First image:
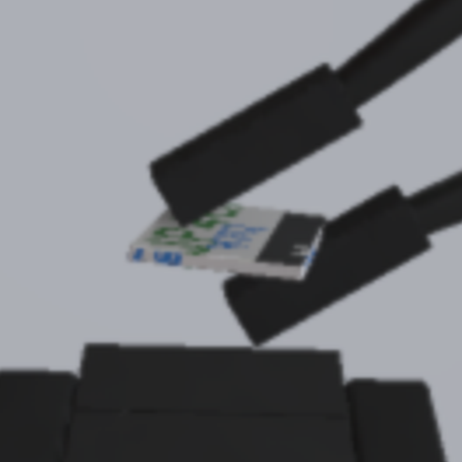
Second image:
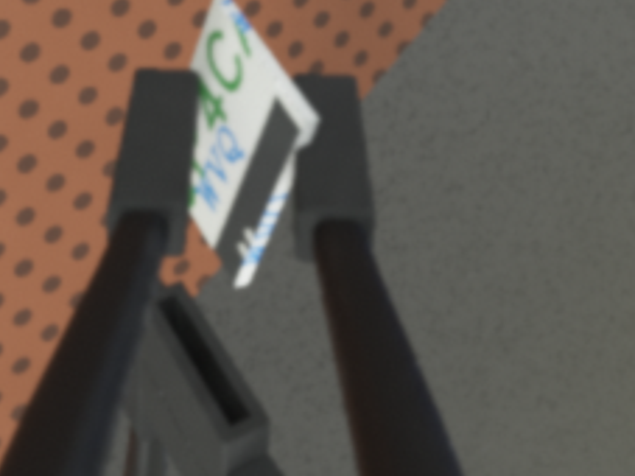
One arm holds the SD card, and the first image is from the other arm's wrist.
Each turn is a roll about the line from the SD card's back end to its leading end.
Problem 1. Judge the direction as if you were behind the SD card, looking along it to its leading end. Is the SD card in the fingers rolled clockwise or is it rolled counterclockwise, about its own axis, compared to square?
counterclockwise
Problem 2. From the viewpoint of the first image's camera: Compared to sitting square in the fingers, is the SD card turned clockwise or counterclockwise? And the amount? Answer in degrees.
clockwise, 32°
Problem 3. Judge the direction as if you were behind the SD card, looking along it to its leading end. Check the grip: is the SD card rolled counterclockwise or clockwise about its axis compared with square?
counterclockwise
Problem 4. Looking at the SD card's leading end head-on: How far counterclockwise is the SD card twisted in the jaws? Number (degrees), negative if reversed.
-32
